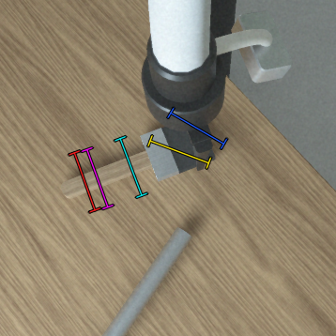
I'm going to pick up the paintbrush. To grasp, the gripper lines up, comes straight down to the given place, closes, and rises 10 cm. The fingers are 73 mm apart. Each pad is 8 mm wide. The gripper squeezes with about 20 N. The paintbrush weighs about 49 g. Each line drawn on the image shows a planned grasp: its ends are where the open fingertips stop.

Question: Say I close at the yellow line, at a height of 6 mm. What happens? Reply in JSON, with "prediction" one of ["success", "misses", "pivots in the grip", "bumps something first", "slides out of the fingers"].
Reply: {"prediction": "bumps something first"}
